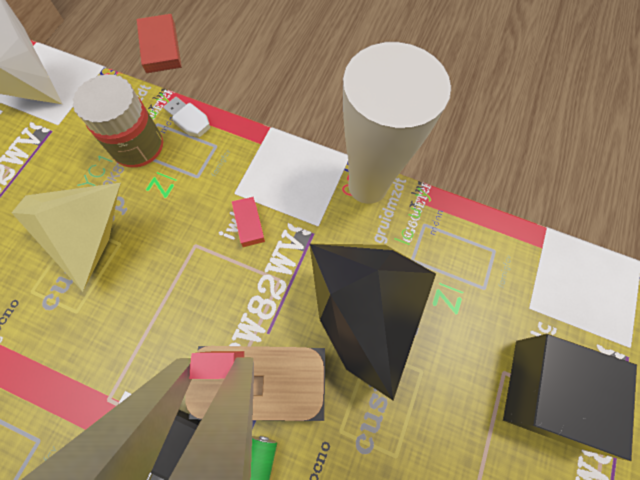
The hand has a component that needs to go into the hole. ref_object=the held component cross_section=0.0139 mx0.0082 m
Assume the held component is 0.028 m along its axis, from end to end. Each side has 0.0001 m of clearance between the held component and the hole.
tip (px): [226, 361]
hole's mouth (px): [247, 385]
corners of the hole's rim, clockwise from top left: [232, 375], [263, 375], [262, 395], [230, 395]
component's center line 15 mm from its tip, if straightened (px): [218, 359]
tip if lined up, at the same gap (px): [236, 384]
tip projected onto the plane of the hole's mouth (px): [238, 365]

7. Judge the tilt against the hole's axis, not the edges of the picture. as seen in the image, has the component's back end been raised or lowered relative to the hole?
it's been lowered.

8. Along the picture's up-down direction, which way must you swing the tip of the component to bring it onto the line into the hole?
Downward

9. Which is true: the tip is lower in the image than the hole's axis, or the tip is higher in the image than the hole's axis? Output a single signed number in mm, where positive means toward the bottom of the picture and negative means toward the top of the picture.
-8.7
